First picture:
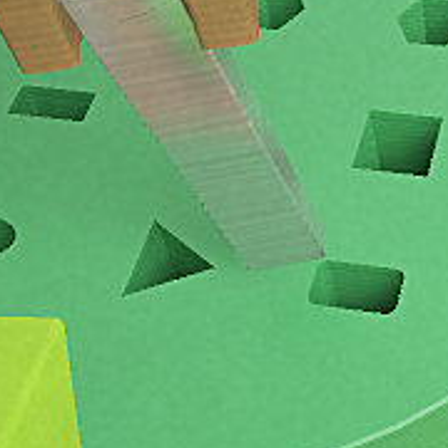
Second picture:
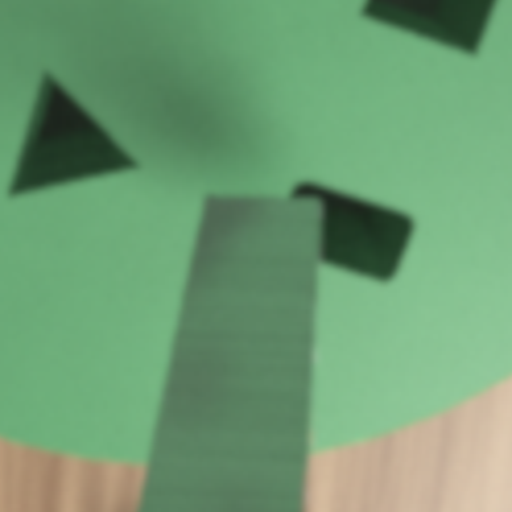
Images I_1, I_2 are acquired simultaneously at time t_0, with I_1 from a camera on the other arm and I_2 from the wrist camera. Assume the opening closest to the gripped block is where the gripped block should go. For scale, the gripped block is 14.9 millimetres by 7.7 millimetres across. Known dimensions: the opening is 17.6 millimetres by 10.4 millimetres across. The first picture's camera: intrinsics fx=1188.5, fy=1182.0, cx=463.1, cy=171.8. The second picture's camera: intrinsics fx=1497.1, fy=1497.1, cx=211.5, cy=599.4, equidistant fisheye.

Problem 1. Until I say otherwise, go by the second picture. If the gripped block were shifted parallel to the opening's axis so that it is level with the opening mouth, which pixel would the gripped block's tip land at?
[259, 203]
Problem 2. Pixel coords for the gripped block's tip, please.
[262, 223]
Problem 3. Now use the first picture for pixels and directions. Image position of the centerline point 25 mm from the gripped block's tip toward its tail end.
[248, 186]
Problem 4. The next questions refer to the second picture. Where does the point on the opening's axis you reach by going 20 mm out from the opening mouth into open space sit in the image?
[360, 274]
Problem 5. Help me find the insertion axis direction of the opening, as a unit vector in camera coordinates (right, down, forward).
[-0.01, -0.49, 0.87]
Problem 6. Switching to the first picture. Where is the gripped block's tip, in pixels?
[285, 246]
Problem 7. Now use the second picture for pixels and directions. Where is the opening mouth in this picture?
[345, 231]
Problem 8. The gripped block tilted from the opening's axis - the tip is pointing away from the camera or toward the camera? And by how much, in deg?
8 degrees toward
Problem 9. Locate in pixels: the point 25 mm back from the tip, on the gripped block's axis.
[250, 313]
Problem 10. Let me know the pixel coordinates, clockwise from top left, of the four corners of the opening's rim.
[296, 176], [419, 217], [392, 286], [271, 246]
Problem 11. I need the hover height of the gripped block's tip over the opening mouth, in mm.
11
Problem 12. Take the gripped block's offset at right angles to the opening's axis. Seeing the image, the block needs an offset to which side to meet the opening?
The right
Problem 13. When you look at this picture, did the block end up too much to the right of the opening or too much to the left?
left
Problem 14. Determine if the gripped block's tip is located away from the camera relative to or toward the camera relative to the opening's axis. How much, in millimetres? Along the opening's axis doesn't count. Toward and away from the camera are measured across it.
7 mm toward
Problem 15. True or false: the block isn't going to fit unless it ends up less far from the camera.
False
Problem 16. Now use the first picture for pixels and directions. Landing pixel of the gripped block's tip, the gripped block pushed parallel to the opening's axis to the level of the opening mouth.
[295, 277]
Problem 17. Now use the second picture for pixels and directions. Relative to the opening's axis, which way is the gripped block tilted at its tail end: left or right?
left
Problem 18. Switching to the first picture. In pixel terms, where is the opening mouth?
[356, 286]
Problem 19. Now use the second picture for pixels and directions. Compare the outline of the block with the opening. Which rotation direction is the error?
Counterclockwise
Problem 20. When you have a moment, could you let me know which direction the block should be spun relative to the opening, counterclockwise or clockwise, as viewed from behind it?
Clockwise
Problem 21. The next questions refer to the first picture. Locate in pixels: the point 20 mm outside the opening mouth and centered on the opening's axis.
[342, 227]
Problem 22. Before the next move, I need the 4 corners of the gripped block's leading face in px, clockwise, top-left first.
[246, 235], [322, 221], [326, 258], [248, 272]
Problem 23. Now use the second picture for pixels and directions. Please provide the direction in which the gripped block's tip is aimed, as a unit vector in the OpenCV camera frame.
[0.08, -0.62, 0.78]
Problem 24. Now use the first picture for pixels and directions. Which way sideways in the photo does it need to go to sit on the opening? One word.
right
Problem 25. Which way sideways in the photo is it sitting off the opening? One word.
left
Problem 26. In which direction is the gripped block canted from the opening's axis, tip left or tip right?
right
